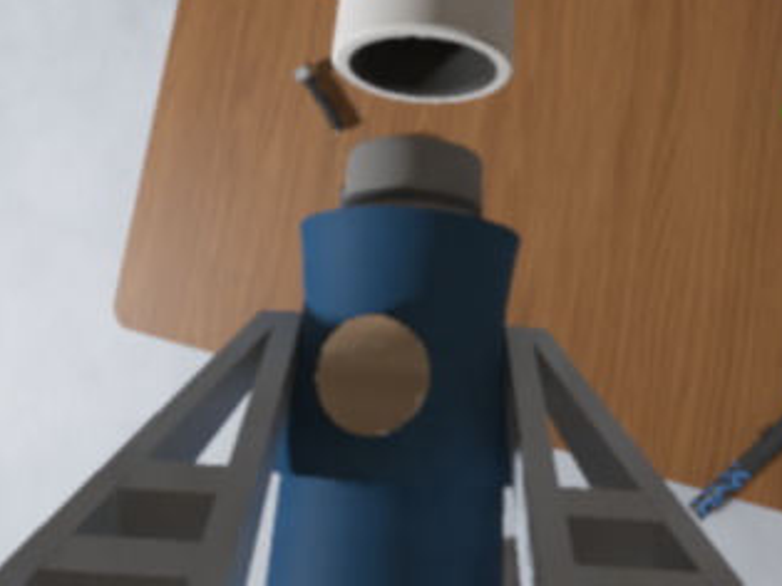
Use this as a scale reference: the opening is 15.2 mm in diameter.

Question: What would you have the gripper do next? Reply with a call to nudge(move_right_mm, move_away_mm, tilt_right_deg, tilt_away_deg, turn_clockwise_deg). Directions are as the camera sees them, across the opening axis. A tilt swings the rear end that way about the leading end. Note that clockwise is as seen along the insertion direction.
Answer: nudge(0.0, 0.0, 0, 0, 0)
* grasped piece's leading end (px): [416, 158]
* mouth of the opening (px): [422, 69]
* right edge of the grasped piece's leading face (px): [480, 162]
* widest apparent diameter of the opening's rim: 137 px
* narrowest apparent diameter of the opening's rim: 56 px
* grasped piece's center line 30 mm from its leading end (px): [391, 499]
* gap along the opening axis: 10.1 mm
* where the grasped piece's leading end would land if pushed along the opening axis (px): [422, 69]
